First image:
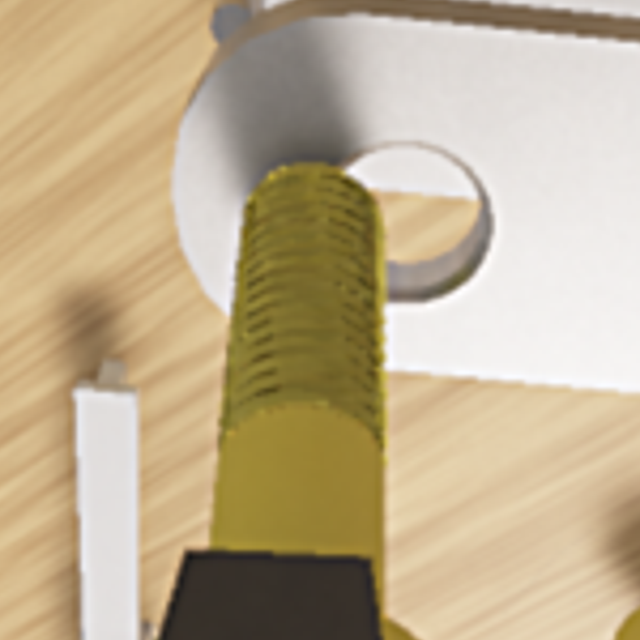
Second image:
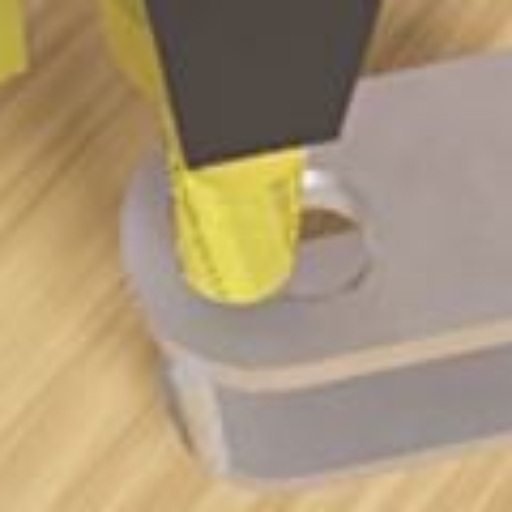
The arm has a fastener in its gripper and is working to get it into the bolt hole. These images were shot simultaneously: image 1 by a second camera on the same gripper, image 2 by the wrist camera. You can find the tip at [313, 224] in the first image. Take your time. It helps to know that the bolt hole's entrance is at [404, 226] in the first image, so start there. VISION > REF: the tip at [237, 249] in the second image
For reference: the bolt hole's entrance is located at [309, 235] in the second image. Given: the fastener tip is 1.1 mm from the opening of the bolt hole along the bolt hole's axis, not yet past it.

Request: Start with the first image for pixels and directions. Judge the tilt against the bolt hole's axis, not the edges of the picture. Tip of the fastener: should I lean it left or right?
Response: Right.
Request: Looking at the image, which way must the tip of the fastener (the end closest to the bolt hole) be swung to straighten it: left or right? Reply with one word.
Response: right
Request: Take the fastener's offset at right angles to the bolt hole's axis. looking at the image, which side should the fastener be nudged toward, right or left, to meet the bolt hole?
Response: right
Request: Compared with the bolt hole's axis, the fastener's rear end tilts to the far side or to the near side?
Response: far side
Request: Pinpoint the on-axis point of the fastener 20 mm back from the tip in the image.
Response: [307, 341]
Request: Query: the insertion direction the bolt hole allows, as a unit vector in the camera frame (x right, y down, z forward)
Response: [0.01, -0.67, 0.74]
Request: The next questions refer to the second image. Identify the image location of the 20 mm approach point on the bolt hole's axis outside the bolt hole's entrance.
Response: [305, 160]
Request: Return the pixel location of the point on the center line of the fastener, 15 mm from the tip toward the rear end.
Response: [237, 206]
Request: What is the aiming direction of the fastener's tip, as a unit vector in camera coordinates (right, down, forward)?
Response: [-0.01, 0.29, 0.96]
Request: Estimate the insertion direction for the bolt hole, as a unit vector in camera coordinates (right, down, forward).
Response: [0.06, 0.39, 0.92]
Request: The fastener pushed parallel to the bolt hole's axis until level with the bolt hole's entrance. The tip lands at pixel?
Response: [237, 252]
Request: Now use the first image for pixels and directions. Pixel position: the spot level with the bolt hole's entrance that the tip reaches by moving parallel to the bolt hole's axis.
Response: [314, 219]
